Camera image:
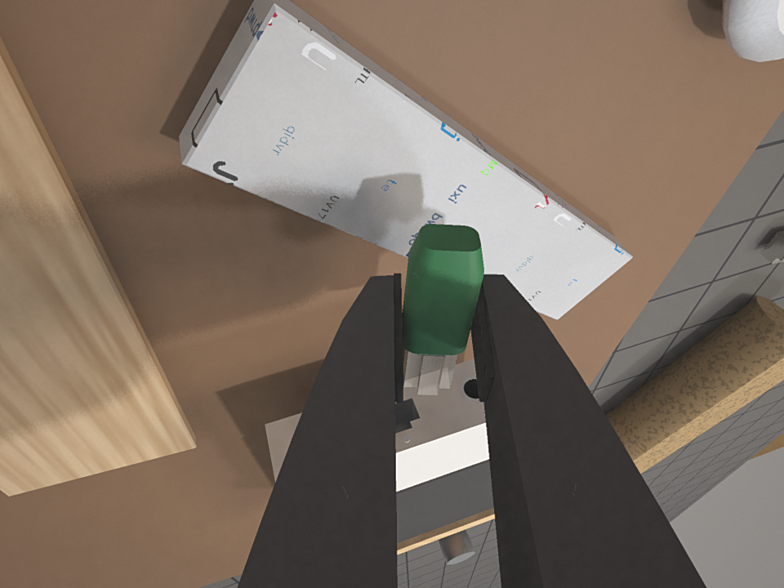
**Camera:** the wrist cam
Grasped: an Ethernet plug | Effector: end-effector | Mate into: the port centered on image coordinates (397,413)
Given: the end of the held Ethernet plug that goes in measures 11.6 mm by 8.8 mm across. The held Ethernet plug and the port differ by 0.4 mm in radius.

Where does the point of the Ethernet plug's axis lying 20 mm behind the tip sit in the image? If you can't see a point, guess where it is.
(435, 322)

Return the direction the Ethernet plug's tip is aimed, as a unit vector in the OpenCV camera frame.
[-0.06, 0.74, 0.67]

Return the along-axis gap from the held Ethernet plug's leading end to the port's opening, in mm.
30.2 mm

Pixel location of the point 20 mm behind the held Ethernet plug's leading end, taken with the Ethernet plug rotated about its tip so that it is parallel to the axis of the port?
(426, 332)

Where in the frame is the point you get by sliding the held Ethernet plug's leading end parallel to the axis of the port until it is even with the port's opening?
(425, 429)

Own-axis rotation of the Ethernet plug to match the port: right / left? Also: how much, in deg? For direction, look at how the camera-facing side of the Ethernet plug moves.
right, 18°

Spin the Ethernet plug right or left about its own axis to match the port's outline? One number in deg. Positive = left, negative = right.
-18

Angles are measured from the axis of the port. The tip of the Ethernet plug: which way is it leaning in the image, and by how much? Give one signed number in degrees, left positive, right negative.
6°

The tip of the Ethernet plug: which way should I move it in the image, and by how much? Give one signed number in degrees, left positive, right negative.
-6°

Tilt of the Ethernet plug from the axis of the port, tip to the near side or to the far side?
near side

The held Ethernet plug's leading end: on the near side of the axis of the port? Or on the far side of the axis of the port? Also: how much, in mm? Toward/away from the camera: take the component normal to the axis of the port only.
near side, 5.4 mm
